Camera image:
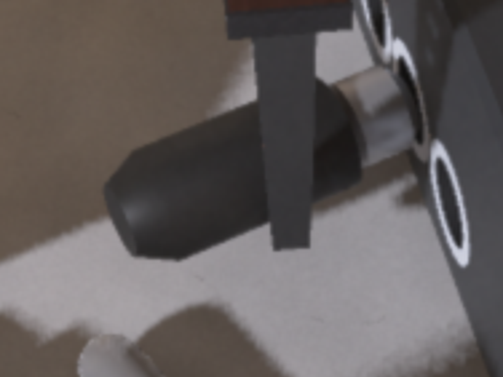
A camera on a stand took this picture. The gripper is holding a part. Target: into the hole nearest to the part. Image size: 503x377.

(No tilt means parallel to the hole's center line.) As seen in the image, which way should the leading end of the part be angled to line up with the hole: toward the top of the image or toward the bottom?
bottom
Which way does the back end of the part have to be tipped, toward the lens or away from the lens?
Away from the lens
